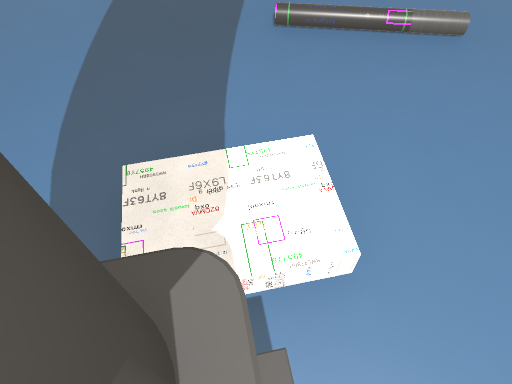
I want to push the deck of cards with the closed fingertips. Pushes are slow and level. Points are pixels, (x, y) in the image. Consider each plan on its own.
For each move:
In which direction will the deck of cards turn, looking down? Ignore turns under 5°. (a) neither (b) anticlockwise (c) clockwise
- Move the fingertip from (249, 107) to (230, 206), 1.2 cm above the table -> a
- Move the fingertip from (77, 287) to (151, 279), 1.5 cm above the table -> b
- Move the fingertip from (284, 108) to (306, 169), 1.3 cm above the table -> c
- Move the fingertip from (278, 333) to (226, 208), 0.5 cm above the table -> a
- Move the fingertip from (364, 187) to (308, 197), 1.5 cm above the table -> a
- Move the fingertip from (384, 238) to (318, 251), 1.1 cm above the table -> c
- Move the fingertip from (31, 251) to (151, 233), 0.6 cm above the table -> a
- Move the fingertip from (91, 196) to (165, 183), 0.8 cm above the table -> c
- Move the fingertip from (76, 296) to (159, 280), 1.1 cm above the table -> b
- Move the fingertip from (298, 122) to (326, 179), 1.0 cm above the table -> c
